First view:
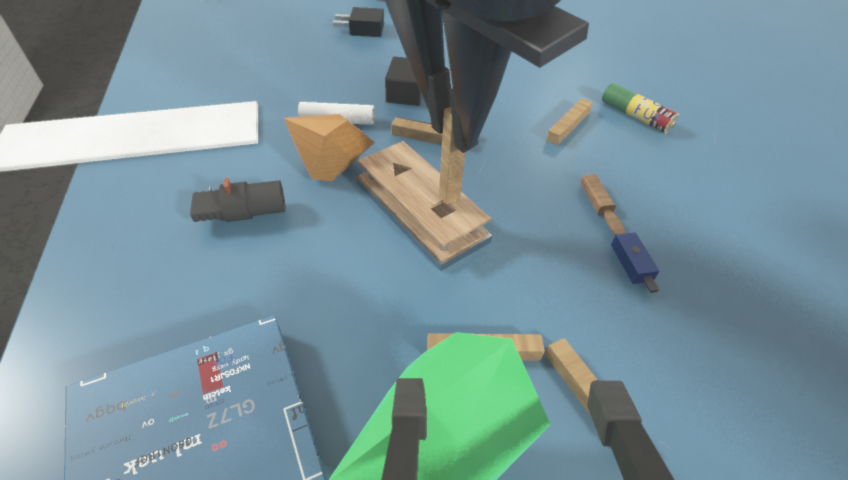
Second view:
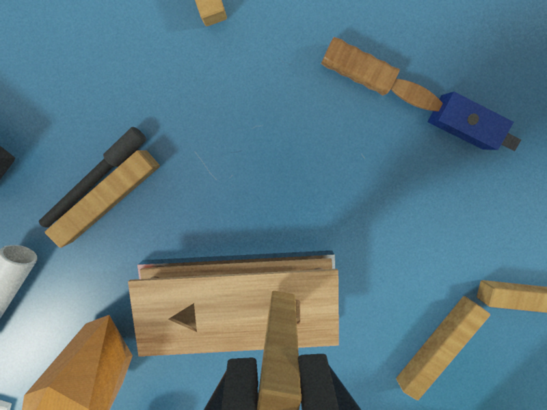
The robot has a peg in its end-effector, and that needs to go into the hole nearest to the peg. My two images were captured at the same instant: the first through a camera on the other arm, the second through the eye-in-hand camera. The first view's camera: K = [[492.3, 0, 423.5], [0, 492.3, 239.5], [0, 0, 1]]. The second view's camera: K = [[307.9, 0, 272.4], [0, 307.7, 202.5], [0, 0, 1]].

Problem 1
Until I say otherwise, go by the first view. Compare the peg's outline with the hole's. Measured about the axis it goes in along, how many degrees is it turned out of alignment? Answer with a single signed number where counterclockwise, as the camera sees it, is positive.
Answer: -12.1 degrees
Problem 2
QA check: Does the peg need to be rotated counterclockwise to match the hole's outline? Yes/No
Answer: Yes
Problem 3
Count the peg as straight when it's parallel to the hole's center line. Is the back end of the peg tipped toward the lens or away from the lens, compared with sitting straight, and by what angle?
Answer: Away from the lens, 4.6°
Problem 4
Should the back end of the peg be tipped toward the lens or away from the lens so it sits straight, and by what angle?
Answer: Toward the lens, 4.6°
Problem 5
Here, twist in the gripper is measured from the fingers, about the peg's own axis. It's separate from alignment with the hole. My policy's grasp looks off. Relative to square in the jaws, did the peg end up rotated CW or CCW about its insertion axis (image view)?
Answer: CW
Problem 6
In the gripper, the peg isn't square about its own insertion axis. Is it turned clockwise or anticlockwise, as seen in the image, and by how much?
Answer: clockwise, 12.2°
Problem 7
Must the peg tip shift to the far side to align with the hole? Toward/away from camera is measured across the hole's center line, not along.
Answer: No
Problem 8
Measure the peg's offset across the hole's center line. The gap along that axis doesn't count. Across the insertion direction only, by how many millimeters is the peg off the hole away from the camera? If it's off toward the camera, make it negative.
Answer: +5.2 mm
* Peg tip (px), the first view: [449, 198]
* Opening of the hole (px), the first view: [442, 208]
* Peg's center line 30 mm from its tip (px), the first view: [453, 148]
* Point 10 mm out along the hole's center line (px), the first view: [443, 194]
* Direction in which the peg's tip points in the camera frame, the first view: [-0.03, 0.73, 0.69]
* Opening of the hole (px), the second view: [287, 312]
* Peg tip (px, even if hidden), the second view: [281, 302]
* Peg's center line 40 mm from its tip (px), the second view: [278, 380]
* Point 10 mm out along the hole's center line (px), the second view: [289, 328]
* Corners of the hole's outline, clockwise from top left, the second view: [273, 301], [299, 300], [300, 323], [274, 325]
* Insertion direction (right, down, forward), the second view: [-0.02, -0.18, 0.98]
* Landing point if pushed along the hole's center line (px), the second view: [281, 299]
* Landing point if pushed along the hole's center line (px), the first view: [449, 202]
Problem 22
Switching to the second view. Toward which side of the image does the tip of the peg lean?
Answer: Right
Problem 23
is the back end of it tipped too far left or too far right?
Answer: left
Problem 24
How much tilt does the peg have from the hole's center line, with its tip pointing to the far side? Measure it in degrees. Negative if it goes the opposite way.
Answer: 3.0
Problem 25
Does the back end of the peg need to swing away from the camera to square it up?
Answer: Yes
